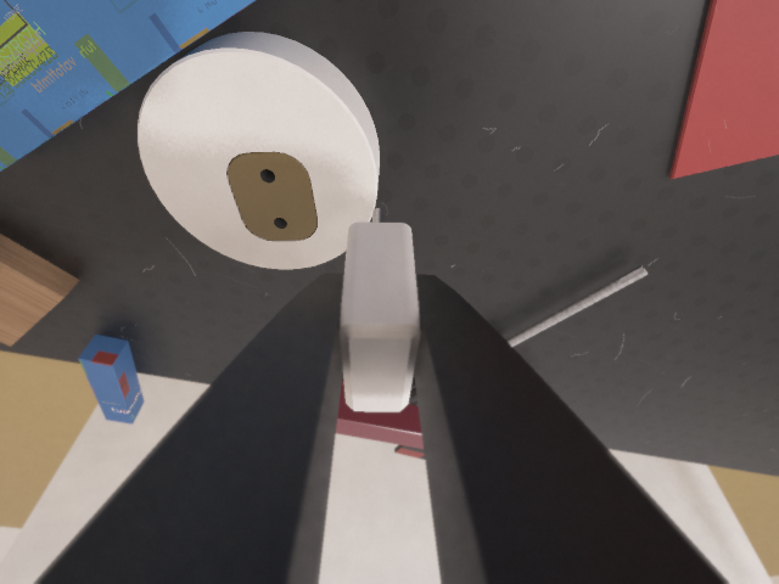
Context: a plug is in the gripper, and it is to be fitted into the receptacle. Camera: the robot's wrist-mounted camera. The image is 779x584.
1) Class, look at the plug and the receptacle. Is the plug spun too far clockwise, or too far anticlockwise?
clockwise

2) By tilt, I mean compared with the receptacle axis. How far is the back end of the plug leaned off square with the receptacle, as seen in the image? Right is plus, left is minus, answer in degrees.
3°

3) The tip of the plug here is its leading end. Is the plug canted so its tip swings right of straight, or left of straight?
Left

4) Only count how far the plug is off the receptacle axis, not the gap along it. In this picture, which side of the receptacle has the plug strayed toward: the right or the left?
It has strayed toward the right.

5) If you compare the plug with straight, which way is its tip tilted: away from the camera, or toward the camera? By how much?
Toward the camera, 2 degrees

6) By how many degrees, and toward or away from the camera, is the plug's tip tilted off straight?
2 degrees, toward the camera.
